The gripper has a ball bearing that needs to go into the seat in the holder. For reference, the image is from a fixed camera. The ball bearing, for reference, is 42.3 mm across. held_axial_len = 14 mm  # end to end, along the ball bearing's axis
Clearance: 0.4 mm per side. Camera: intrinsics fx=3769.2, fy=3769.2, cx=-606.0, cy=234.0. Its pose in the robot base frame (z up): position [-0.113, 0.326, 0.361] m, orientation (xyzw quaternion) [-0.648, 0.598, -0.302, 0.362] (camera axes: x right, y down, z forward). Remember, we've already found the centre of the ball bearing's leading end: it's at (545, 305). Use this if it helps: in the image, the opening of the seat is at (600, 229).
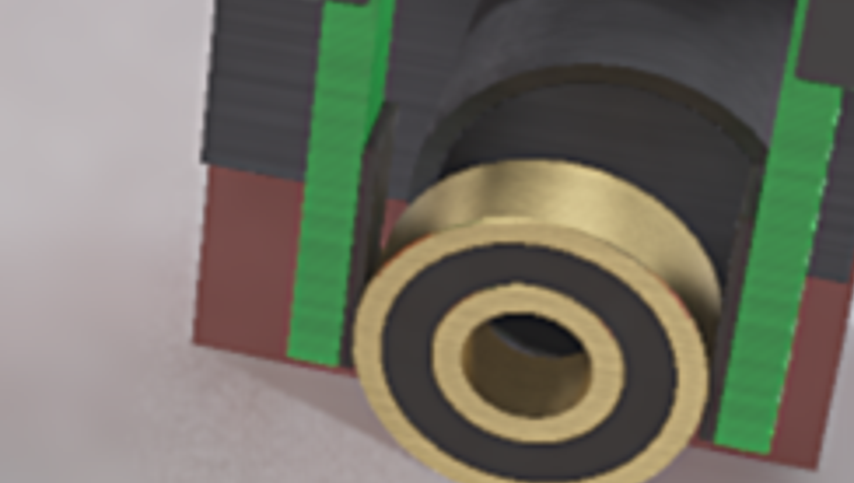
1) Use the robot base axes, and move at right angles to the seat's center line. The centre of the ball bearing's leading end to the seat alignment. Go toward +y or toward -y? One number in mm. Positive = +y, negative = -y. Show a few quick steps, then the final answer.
Move to the right ≈ 3.6 mm, along [-0.30, -0.95, -0.12]
Move away from the viewer ≈ -0.5 mm, along [0.04, 0.11, -0.99]
y: 3.6 × -0.95 + -0.5 × 0.11 = -3.5 mm
Final answer: -3.5
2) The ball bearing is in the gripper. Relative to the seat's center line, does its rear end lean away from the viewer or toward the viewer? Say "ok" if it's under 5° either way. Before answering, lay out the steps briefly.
Leading end at (545, 305)
10 mm back along its center line: (532, 348)
If it were straight, that would be at (532, 348)
The difference has a component of 0.0 px toward the viewer
At about 6.63 px/mm, that's 0.0 / 6.63 = 0.0 mm
Its rear end leans asin(0.0 / 10) = 0° that way
Final answer: ok
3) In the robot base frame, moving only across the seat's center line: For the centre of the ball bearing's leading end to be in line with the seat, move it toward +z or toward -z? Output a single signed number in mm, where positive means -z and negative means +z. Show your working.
Move to the right ≈ 3.6 mm, along [-0.30, -0.95, -0.12]
Move away from the viewer ≈ -0.5 mm, along [0.04, 0.11, -0.99]
z: 3.6 × -0.12 + -0.5 × -0.99 = 0.1 mm
Final answer: -0.1
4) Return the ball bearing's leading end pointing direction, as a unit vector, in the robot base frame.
[0.95, -0.31, 0.00]
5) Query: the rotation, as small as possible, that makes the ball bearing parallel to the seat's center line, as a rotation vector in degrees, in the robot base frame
[0, 0, 0]
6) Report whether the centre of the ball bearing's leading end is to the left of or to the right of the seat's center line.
left
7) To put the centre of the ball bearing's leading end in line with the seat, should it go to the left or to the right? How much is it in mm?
right, 3.6 mm
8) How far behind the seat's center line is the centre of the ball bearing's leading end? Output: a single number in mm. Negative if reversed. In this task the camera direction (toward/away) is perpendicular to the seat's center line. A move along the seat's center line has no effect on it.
0.5
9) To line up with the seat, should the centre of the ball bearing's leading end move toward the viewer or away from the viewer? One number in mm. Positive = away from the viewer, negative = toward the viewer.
-0.5
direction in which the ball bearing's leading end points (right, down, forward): [0.40, -0.52, 0.75]
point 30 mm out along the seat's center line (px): (561, 356)
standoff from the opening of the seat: 19.4 mm
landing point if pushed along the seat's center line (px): (571, 224)
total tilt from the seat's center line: 0°
